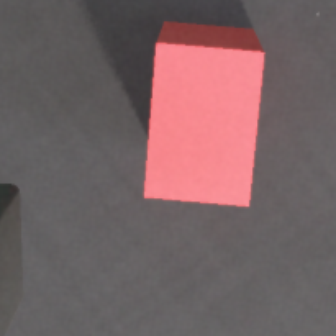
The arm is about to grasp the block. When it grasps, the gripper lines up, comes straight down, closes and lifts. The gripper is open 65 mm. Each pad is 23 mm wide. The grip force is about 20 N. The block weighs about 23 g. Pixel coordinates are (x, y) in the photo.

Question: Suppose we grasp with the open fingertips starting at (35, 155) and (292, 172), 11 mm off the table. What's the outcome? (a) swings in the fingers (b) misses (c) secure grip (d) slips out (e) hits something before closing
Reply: c
